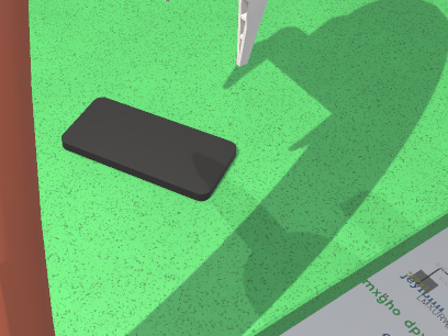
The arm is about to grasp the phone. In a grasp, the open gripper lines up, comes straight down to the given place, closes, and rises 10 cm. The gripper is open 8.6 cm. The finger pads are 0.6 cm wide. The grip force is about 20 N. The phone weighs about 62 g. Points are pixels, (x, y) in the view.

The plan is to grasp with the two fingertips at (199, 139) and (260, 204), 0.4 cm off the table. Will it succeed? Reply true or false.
false
